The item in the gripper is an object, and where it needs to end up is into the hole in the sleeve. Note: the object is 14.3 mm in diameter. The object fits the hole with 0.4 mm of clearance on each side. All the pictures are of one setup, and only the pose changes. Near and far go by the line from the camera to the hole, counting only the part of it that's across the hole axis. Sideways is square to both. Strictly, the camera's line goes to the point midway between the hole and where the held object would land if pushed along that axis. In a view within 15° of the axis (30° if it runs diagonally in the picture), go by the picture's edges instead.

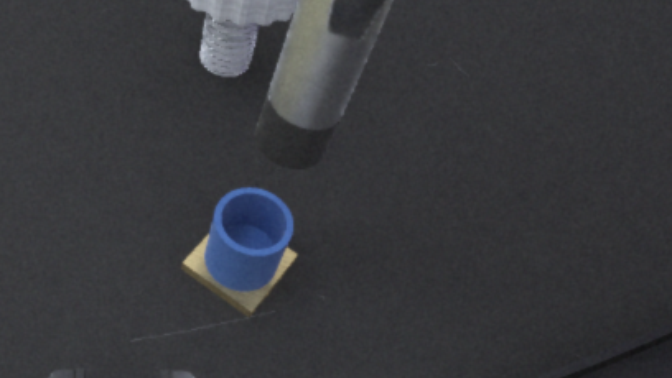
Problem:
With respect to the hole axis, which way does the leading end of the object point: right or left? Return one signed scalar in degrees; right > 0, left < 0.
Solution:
-2

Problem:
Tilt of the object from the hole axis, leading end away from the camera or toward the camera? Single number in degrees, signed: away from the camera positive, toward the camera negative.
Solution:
-2

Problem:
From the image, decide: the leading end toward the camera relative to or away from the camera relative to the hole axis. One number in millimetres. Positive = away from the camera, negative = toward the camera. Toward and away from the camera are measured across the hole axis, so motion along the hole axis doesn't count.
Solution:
1.8

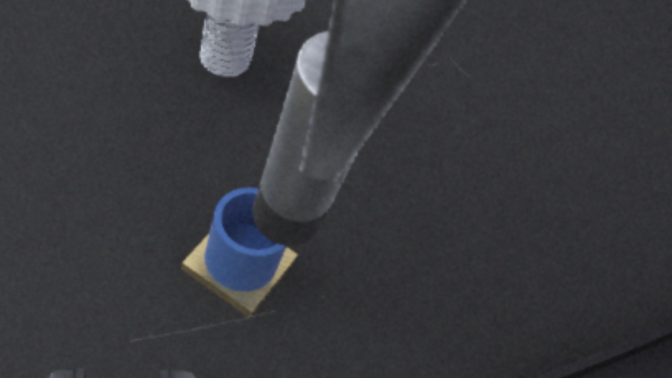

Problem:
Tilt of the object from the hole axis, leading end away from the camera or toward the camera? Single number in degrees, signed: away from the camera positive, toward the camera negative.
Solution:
8

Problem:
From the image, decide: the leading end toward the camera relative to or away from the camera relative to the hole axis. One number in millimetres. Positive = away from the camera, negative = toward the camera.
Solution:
-4.9
